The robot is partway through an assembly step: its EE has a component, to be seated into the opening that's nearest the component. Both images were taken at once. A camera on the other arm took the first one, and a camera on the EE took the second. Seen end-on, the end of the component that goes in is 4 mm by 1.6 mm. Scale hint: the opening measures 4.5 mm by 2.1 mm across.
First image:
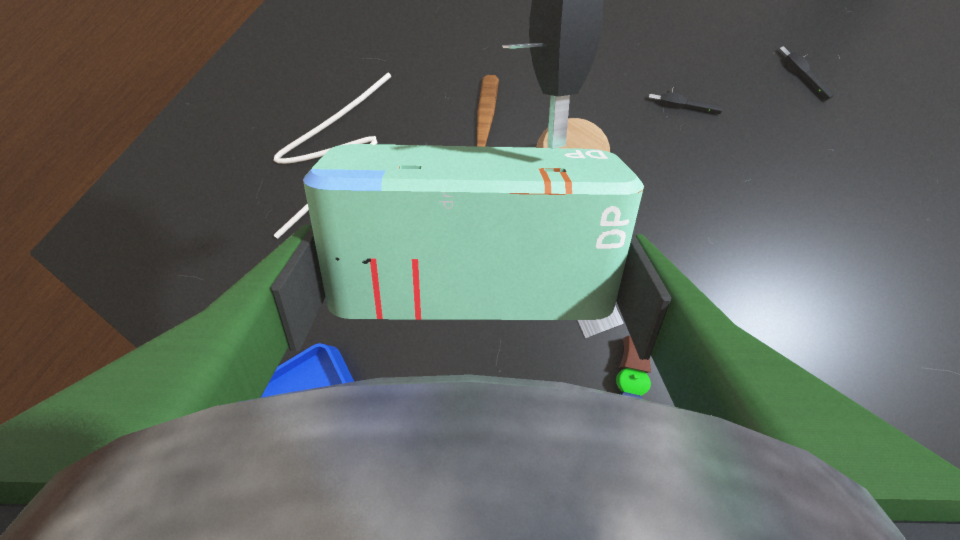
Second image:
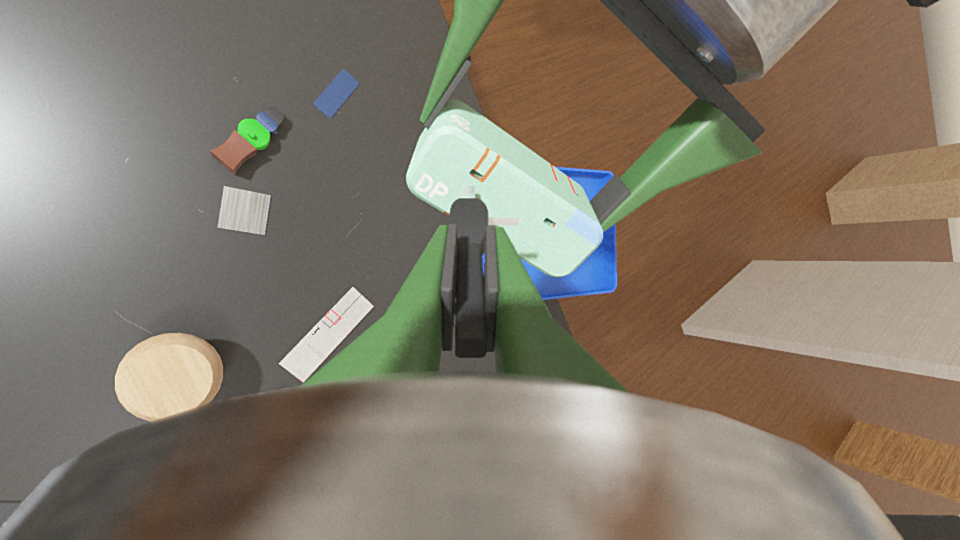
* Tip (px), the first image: (556, 146)
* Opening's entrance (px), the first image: (555, 170)
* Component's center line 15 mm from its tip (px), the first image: (562, 68)
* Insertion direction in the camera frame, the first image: [-0.03, 0.85, 0.53]
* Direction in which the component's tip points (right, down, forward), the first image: [0.02, 0.86, 0.51]
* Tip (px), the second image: (468, 188)
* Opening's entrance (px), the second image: (476, 174)
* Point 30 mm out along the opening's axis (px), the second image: (475, 221)
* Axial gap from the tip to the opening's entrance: 3.8 mm
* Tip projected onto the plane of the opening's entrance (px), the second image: (468, 183)
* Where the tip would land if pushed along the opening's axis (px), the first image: (554, 164)
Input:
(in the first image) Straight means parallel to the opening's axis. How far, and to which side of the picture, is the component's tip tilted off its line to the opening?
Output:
3° to the right
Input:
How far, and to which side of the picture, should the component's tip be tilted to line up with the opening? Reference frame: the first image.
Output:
3° to the left
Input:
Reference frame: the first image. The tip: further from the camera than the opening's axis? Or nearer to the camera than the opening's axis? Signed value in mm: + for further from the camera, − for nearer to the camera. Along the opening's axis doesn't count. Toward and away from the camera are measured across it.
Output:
3.7
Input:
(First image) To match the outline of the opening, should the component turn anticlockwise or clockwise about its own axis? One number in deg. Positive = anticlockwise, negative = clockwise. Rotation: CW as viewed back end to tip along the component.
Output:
-33
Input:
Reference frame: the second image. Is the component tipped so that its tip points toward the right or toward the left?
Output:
Its tip points toward the left.
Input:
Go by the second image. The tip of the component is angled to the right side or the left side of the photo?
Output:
It is angled to the left side.
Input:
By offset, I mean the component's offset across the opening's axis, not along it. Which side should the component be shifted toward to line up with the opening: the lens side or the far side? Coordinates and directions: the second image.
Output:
the lens side
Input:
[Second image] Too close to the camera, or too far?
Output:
Too far.
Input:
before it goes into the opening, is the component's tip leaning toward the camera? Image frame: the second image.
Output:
yes
